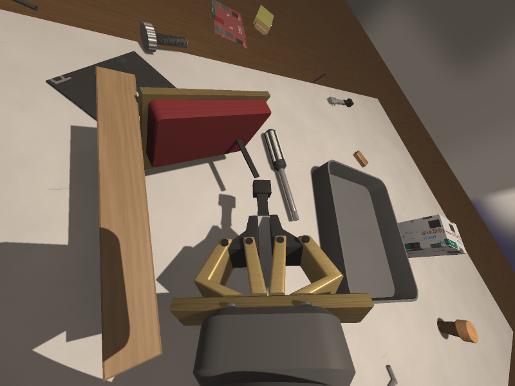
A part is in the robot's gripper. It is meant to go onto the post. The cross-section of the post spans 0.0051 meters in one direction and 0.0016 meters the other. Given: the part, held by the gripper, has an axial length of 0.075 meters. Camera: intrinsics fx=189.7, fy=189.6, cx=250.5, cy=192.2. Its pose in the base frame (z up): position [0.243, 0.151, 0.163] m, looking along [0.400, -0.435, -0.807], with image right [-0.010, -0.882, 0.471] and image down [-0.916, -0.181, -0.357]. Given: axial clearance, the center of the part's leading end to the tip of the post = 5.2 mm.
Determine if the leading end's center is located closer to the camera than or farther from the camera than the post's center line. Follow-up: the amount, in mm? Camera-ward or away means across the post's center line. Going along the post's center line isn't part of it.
Hard to tell from this view: probably between 3.0 mm closer and 14.0 mm farther. I'd look again from closer, or from another side.
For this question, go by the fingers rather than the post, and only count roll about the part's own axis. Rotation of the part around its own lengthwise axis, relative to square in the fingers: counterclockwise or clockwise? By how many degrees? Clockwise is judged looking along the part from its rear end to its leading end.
Unclear from this view: probably between 23 deg clockwise and 5 deg counterclockwise. A closer look or another angle would help.
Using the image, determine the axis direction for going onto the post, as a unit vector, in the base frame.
[0.88, 0.48, 0.00]
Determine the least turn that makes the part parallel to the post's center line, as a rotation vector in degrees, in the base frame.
[1, -2, 28]
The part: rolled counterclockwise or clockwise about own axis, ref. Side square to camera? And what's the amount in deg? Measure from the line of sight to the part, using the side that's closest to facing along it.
Can't tell exactly from this view: probably between 27 deg clockwise and 1 deg counterclockwise. A closer look or another angle would help.
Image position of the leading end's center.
[261, 182]
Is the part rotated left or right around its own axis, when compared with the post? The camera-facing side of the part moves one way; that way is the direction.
Left
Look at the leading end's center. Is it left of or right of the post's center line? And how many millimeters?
Right, 1.0 mm
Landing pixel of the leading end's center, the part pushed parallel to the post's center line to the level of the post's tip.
[258, 177]
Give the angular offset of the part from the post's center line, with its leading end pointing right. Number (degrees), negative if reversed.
20
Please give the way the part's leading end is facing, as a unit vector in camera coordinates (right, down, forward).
[-0.03, -0.91, 0.42]
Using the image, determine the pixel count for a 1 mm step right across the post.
1.3
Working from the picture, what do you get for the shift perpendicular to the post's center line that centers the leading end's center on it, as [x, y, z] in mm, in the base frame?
[-0.7, 1.2, 0.1]
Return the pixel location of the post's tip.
[257, 177]
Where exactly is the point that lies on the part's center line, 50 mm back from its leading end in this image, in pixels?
[265, 246]
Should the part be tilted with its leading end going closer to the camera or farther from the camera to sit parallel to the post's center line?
Closer
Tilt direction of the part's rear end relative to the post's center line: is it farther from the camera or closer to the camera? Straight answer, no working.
Closer
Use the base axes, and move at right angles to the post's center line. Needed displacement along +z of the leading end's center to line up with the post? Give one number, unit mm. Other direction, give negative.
0.1
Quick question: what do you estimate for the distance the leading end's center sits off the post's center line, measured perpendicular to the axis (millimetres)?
1.4 mm
